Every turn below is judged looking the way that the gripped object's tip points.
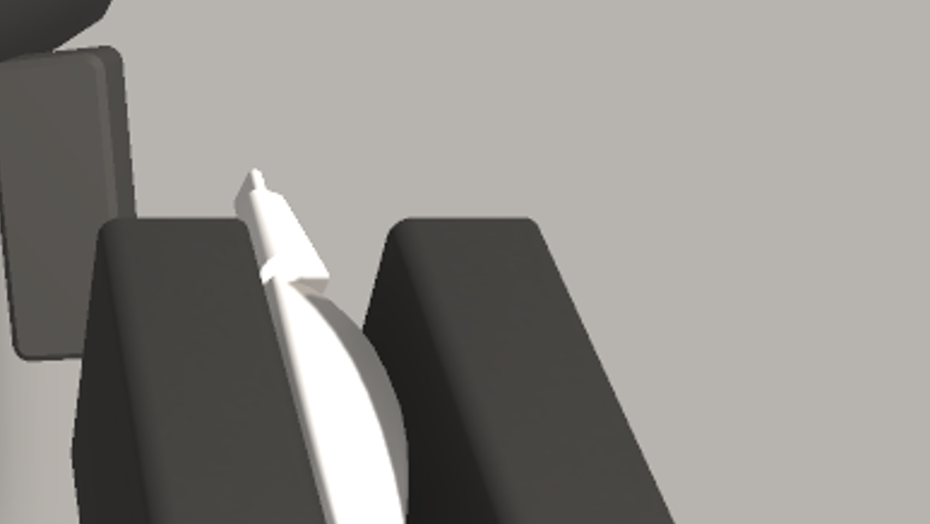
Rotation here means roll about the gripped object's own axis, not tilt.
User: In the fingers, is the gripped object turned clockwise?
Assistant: yes
